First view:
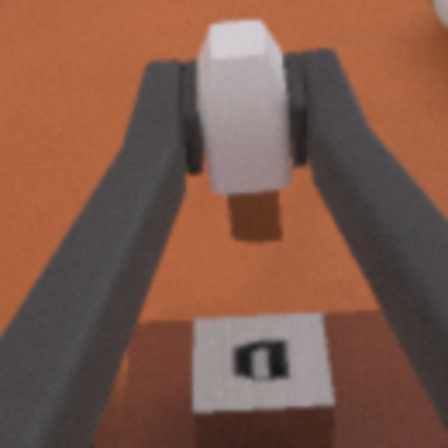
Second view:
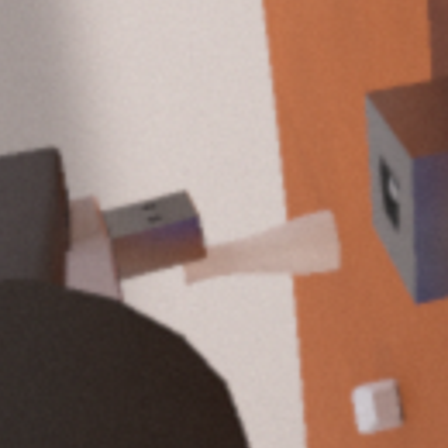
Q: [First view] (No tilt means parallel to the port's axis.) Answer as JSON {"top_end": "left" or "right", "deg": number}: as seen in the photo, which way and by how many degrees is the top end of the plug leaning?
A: {"top_end": "left", "deg": 3}

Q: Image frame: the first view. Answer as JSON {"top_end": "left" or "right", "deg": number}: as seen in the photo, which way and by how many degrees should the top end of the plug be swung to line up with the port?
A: {"top_end": "right", "deg": 3}

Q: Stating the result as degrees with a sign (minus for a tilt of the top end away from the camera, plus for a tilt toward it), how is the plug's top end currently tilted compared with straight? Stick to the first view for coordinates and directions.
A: +7°
